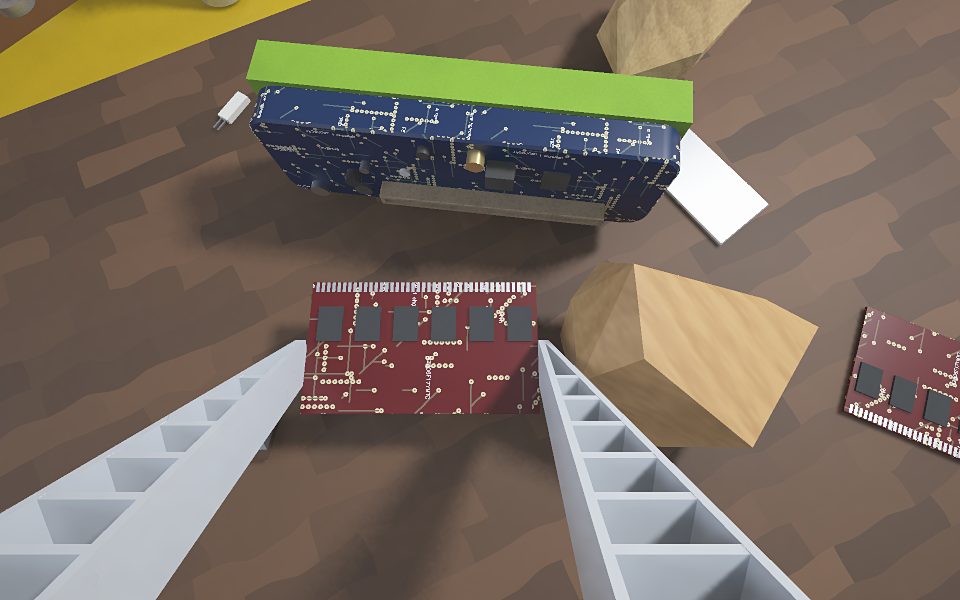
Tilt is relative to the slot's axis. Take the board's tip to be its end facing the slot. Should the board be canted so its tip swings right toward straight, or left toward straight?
Right

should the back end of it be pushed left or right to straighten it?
left

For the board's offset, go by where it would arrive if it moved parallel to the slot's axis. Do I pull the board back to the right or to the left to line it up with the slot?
right

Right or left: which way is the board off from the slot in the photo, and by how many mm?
Left, 21.6 mm
